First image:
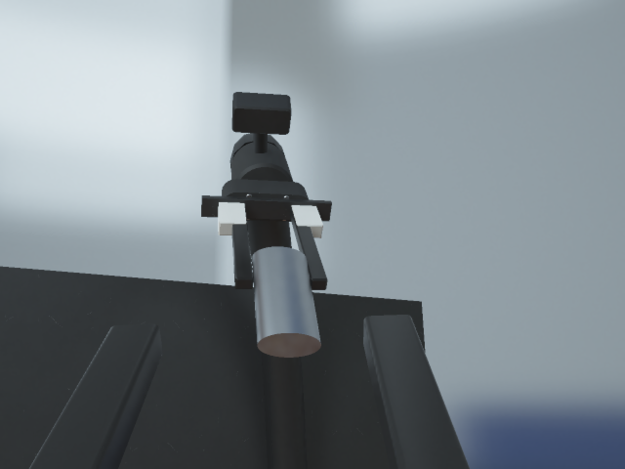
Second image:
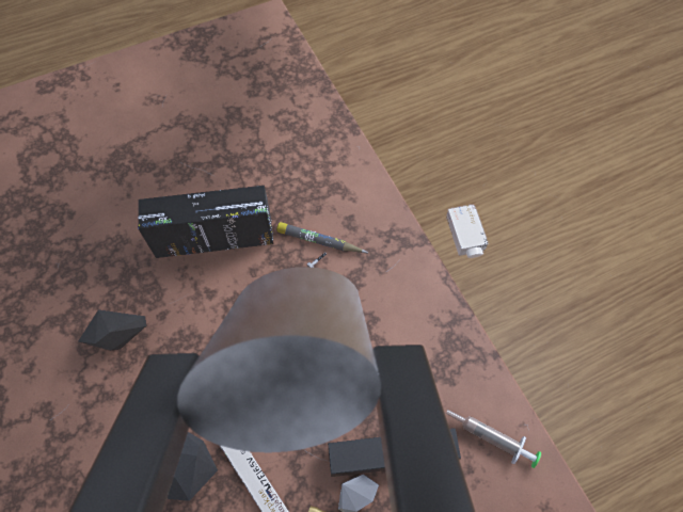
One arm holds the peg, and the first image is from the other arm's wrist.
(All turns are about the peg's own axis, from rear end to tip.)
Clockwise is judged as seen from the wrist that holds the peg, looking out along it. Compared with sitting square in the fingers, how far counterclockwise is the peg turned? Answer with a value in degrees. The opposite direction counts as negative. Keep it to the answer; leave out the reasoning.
4
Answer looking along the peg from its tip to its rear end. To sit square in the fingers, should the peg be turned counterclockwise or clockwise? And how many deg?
Counterclockwise, 4°
